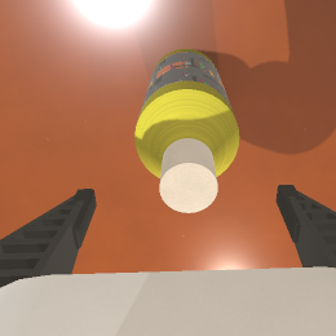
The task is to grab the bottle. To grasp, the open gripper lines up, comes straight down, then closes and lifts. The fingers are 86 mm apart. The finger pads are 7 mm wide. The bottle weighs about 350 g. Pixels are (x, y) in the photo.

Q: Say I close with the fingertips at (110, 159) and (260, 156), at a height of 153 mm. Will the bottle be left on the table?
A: No
